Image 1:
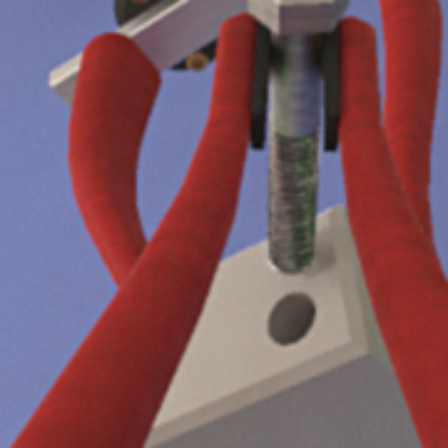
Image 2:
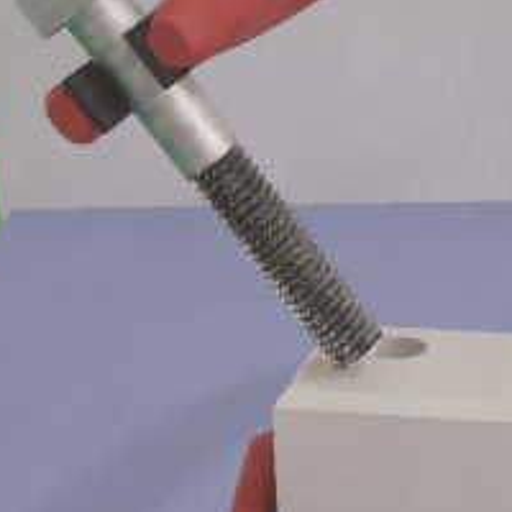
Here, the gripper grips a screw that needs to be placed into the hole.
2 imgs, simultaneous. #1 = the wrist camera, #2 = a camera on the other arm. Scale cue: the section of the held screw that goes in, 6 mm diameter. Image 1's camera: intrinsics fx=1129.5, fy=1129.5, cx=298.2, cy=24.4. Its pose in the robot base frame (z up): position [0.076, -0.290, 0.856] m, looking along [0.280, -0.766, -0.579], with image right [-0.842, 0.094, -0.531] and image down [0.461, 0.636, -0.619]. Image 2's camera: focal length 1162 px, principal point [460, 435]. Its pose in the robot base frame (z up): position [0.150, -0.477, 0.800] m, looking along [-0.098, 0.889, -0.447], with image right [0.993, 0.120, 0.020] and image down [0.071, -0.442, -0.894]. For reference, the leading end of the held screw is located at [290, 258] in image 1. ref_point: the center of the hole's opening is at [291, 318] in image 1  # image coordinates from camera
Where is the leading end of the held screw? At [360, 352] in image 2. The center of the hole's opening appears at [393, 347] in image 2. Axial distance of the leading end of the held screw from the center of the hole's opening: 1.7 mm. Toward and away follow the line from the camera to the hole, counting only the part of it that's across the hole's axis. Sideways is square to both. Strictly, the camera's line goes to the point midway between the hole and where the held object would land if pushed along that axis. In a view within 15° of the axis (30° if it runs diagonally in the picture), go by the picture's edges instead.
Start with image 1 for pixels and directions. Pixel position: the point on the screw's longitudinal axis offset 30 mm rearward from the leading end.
[296, 63]
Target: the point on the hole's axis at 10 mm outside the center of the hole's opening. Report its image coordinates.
[245, 281]
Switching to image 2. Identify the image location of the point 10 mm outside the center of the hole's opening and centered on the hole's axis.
[392, 248]
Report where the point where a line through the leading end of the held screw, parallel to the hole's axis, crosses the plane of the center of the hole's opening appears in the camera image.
[360, 369]
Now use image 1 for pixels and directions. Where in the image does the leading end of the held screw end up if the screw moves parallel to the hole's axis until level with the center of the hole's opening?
[297, 265]
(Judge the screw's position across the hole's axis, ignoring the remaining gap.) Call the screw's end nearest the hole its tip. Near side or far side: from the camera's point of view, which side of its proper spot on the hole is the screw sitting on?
Far side
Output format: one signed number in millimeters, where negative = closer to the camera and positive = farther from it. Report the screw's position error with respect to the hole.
5
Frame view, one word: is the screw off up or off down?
up
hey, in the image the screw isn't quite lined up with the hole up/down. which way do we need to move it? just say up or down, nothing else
down
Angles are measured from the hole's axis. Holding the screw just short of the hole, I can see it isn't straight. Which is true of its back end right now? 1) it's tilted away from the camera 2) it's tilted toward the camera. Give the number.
2
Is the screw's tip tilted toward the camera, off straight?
No.
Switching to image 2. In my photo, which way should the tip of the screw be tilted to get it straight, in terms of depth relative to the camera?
Toward the camera
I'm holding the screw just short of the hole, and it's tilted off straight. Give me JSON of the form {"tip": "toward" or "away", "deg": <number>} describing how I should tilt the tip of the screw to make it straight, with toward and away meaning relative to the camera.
{"tip": "toward", "deg": 2}
